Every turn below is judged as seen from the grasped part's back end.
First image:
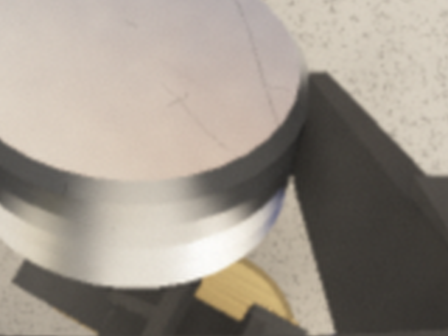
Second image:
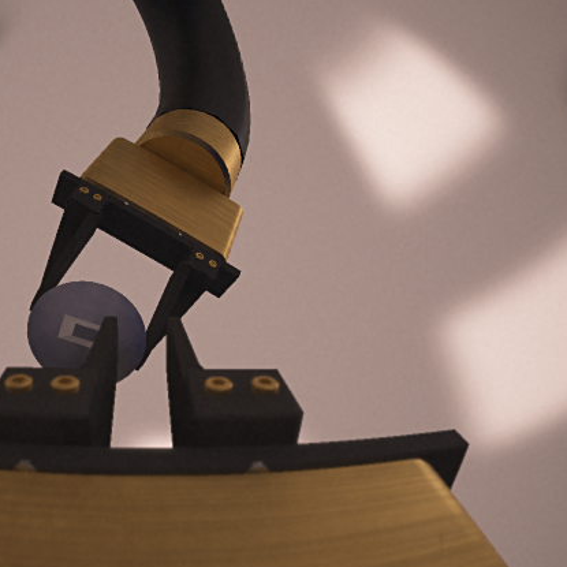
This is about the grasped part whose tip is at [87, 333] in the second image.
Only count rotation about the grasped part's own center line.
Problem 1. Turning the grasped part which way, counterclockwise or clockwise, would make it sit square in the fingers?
Counterclockwise
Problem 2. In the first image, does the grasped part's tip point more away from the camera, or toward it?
Away
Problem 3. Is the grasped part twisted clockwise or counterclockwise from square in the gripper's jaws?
Clockwise
